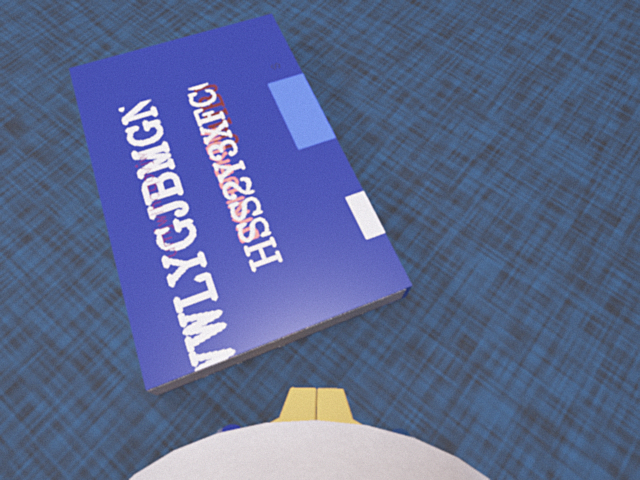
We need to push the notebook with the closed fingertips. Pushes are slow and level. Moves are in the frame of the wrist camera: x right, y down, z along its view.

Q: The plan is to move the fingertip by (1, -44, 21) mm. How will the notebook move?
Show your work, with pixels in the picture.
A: The push goes from (316, 406) to (320, 254).
In the picture, it goes mostly up.
The center of mass is at (224, 173).
The push's line passes right of the center of mass.
Pushing up, right of the center of mass, turns it counterclockwise.
Answer: It slides, and turns counterclockwise by about 10° (seen from above).

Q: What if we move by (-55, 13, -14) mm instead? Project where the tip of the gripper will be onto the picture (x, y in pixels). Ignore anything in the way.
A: (108, 473)
